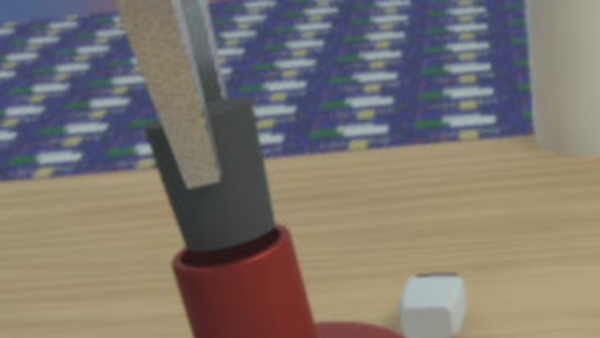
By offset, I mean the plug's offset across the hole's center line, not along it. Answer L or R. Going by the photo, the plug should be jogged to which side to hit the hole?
L

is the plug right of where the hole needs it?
yes

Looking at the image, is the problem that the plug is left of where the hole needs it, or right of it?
It's right of it.

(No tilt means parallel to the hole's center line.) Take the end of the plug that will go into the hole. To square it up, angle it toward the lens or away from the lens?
Away from the lens

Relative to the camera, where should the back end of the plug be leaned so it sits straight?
Toward the camera

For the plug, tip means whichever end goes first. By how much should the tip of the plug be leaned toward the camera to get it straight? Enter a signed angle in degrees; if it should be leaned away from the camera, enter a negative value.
-4°
